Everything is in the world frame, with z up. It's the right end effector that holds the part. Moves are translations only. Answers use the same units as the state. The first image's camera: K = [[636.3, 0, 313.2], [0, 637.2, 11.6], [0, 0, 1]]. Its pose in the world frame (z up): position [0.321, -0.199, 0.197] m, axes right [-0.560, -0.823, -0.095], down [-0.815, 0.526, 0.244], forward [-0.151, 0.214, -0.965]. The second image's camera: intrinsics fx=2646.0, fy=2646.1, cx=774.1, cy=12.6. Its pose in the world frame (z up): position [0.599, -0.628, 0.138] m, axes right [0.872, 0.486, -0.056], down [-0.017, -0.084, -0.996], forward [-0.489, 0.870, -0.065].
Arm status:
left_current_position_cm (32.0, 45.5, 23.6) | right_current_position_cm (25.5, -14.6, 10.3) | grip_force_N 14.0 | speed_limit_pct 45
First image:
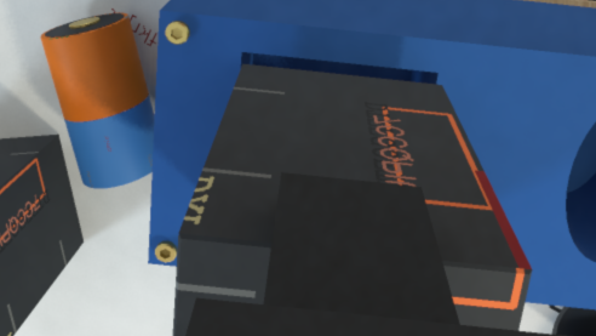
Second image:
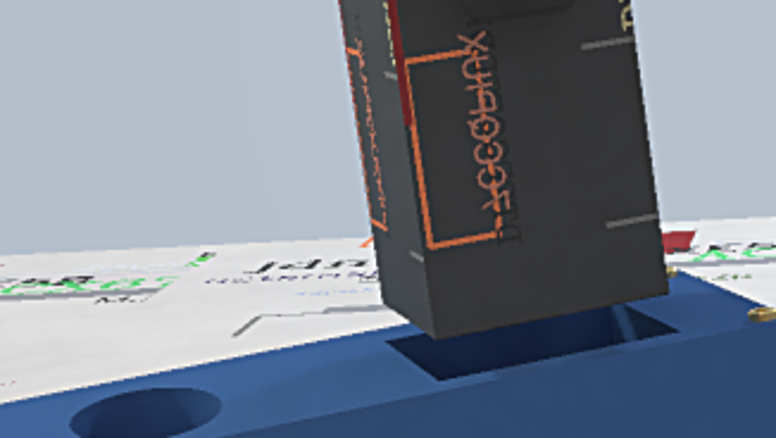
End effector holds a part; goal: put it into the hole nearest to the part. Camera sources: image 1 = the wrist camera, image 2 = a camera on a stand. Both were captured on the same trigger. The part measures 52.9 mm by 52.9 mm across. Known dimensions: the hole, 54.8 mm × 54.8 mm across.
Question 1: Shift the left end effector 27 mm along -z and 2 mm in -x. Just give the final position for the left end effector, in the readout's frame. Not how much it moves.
(31.8, 45.5, 20.9)
